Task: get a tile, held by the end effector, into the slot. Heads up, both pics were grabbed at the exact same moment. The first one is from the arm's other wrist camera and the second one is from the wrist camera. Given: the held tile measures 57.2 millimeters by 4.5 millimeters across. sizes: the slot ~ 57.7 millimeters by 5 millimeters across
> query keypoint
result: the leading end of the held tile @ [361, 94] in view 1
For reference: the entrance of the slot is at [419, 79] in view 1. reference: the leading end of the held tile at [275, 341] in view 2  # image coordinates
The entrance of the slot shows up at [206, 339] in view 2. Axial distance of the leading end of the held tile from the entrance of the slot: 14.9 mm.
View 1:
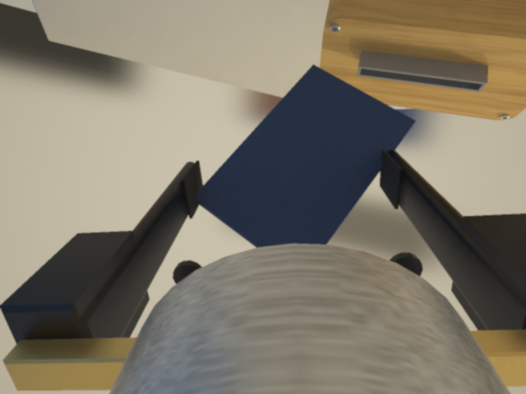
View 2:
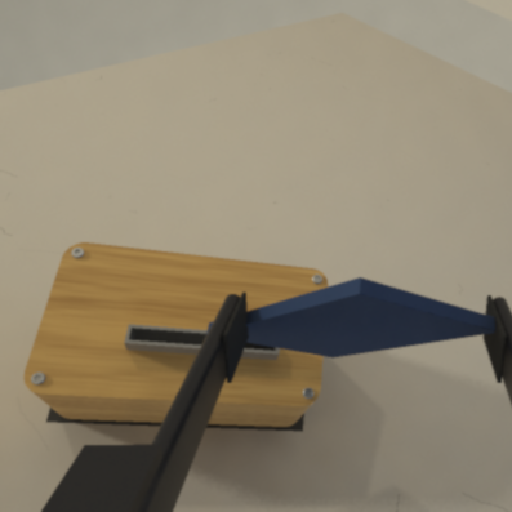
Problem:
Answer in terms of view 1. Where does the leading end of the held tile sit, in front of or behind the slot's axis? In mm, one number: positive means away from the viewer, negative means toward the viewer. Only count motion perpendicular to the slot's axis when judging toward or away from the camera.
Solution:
-7
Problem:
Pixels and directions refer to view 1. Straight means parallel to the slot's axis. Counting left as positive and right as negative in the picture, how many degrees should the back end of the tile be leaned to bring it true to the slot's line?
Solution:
-24°
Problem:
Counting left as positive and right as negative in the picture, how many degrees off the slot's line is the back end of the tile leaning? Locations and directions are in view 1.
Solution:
24°
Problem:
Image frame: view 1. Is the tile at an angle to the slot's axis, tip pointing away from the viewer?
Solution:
yes
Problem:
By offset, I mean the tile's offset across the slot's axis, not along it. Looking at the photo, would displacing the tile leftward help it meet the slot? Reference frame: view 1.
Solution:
No
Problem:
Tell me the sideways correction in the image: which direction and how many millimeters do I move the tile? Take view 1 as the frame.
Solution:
Right, 26 mm
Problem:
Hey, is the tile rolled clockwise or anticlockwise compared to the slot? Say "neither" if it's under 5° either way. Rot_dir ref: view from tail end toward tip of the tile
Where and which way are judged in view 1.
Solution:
neither
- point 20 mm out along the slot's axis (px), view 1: [415, 114]
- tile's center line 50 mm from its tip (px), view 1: [302, 166]
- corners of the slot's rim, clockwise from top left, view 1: [361, 68], [483, 84], [478, 90], [359, 74]
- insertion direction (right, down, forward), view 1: [0.21, -0.94, 0.28]
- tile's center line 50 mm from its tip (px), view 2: [351, 325]
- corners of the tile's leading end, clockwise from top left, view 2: [208, 322], [333, 347], [332, 357], [206, 335]
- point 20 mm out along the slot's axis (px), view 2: [206, 325]
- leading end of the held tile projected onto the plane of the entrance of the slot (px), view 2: [271, 351]
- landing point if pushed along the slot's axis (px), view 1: [365, 68]
